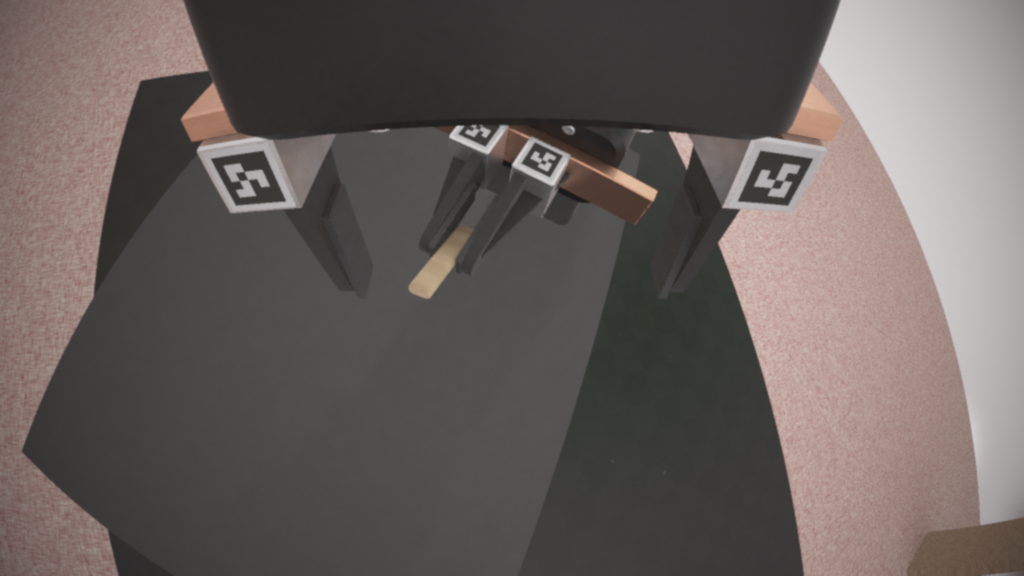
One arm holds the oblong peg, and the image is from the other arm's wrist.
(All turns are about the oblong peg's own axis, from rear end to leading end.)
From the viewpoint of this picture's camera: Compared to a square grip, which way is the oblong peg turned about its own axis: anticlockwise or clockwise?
Anticlockwise
